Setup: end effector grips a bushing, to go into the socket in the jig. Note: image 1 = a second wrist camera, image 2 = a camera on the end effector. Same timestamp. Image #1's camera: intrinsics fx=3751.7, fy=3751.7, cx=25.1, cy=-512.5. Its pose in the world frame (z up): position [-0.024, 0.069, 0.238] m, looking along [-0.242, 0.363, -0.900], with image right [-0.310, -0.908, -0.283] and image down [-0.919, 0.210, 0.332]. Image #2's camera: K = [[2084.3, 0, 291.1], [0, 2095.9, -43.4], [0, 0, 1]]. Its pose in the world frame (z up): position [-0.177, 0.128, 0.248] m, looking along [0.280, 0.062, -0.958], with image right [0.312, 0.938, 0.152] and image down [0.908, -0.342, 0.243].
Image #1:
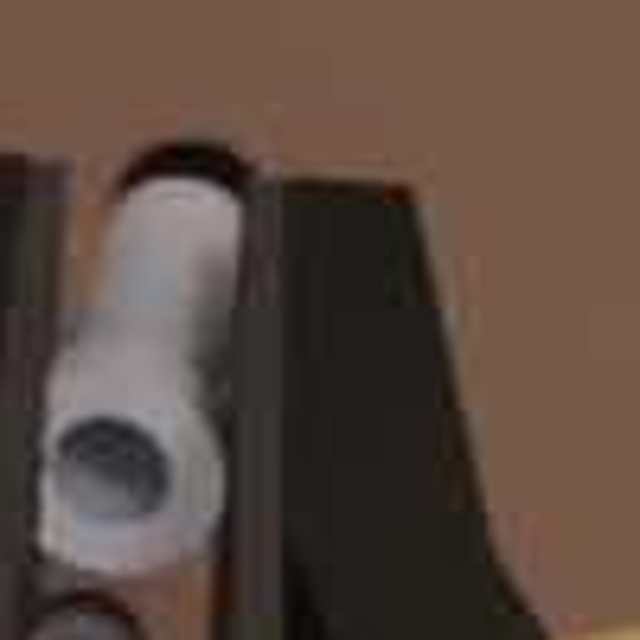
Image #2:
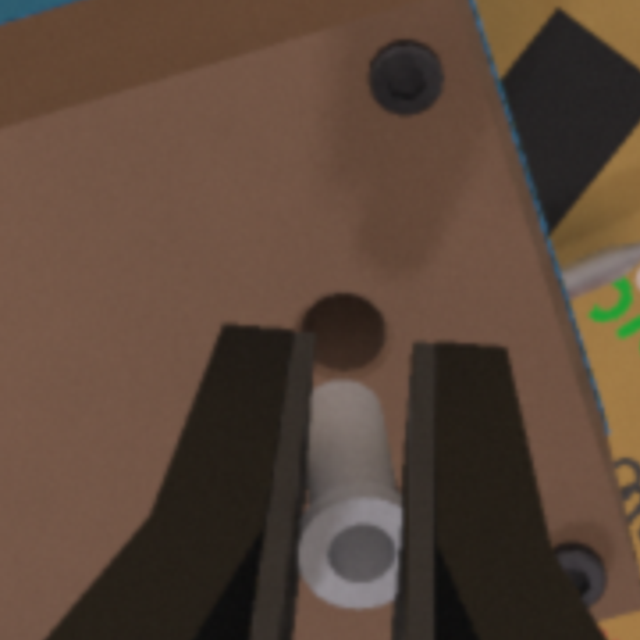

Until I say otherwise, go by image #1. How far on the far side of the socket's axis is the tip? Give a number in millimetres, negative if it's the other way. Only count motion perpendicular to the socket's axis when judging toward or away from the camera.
-2.8
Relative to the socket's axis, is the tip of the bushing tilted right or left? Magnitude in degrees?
right, 4°
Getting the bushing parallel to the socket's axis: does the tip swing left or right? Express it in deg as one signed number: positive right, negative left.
-4
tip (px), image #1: (182, 247)
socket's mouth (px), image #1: (190, 215)
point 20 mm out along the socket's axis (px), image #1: (153, 448)
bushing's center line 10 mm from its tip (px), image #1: (145, 362)
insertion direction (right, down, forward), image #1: [0.12, -0.29, 0.95]
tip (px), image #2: (340, 417)
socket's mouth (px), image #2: (343, 335)
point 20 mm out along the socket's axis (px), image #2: (345, 465)
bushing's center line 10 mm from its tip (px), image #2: (351, 487)
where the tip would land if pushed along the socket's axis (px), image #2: (340, 366)
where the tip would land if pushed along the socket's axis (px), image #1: (196, 160)
